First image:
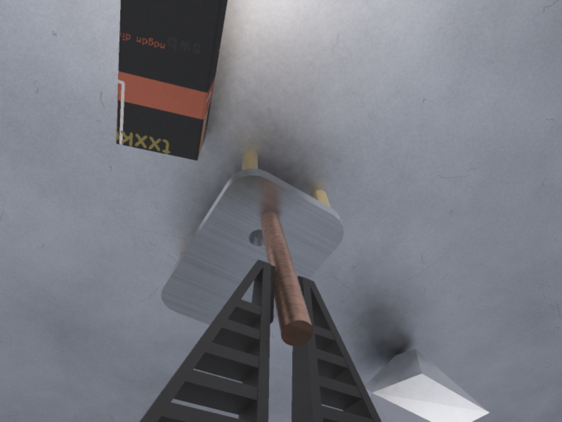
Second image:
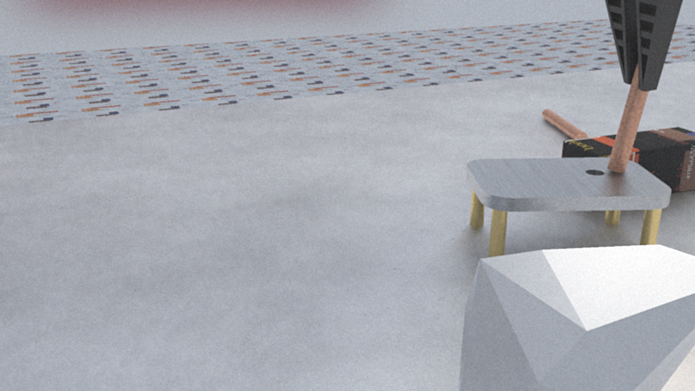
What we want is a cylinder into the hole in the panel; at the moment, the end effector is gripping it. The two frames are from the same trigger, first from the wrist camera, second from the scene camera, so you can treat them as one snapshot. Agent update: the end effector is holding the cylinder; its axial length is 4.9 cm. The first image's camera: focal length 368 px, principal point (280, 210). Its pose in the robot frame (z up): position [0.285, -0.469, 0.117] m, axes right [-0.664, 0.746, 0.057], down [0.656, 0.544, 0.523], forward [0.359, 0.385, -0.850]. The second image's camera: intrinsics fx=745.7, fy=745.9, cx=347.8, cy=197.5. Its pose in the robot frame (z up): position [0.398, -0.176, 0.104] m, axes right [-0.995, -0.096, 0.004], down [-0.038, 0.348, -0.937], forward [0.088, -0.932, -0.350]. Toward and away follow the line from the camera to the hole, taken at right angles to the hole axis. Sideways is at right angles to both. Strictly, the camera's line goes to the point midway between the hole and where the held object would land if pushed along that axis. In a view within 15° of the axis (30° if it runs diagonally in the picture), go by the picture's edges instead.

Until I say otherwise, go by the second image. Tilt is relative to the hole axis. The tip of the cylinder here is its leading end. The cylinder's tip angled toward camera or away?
toward
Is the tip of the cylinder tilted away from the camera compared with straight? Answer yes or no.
no
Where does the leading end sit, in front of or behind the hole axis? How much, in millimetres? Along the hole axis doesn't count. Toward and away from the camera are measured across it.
3.6 mm behind
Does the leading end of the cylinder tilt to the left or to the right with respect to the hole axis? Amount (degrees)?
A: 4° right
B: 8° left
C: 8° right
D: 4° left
B
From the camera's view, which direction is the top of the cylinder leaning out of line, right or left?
Right
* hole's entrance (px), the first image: (259, 238)
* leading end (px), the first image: (270, 220)
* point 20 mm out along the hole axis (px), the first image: (259, 282)
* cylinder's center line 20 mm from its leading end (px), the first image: (278, 254)
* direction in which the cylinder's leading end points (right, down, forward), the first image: [-0.13, -0.40, 0.91]
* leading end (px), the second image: (616, 169)
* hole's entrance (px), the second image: (595, 172)
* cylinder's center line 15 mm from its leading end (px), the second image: (628, 127)
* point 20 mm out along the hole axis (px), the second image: (602, 115)
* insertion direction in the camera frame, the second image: [0.00, 0.94, 0.35]
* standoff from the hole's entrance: 0.6 mm
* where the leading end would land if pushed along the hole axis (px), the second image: (615, 171)
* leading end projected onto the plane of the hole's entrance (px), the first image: (270, 219)
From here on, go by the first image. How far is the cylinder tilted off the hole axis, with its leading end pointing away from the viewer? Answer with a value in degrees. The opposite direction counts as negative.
8
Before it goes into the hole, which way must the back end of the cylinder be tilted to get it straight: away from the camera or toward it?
The back end must be tilted 8° away from the camera.
